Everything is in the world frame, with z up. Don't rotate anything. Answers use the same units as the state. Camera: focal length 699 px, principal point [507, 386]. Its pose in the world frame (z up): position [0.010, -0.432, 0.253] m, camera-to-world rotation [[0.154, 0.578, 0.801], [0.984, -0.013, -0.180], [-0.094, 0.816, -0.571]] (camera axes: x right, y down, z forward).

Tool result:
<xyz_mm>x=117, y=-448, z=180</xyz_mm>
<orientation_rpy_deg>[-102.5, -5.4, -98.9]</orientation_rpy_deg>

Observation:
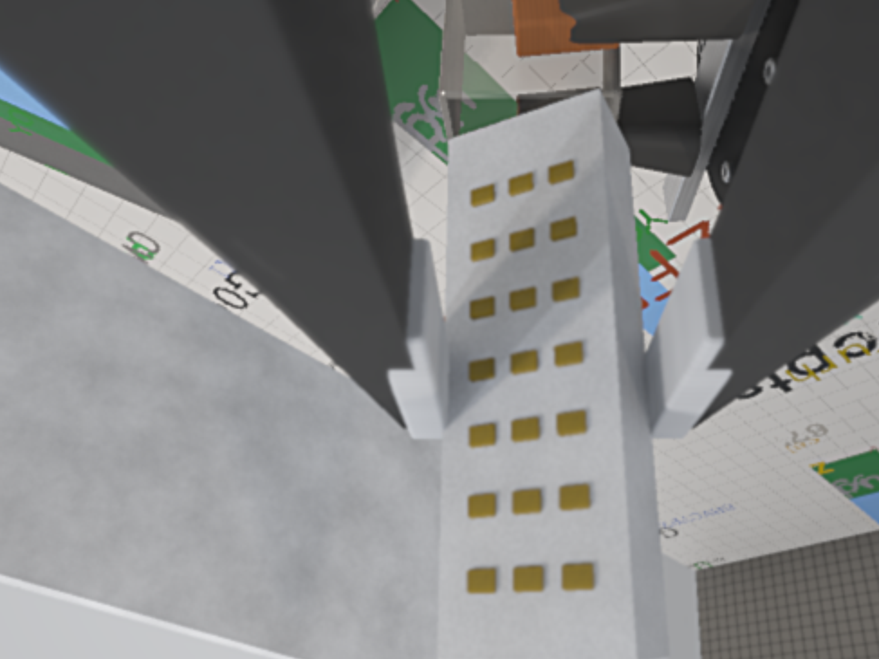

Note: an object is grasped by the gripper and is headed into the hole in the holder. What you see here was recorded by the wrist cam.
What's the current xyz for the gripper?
x=117, y=-448, z=180
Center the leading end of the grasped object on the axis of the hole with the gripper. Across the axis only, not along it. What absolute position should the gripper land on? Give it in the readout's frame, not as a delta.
x=125, y=-451, z=177
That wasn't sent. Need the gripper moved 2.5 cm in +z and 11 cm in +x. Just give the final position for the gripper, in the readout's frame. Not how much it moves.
x=227, y=-448, z=205
